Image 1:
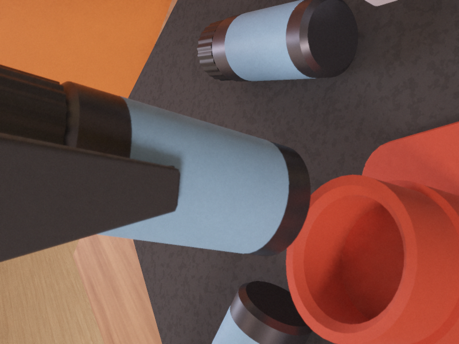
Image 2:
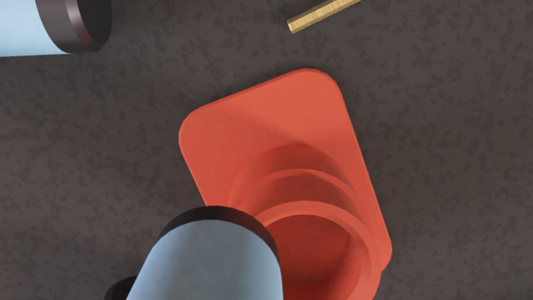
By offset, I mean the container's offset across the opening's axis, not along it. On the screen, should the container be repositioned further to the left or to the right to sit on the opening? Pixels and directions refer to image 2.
It should be repositioned further to the right.
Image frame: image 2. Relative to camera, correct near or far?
Far
